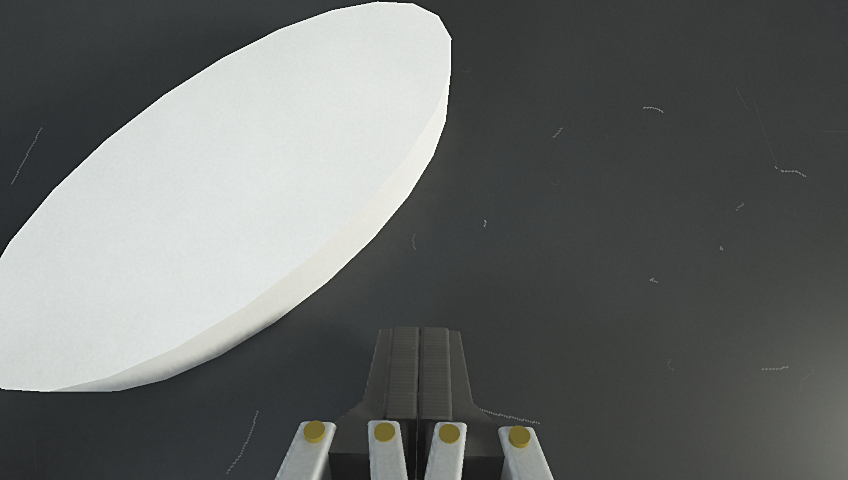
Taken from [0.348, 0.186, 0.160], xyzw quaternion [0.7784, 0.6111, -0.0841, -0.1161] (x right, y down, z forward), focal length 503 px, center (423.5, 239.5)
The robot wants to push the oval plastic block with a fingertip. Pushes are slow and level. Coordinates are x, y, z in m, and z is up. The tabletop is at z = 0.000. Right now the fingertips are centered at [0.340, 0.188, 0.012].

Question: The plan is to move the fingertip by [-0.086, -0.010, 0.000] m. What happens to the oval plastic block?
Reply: It slides, and turns counterclockwise by about 30° (seen from above).
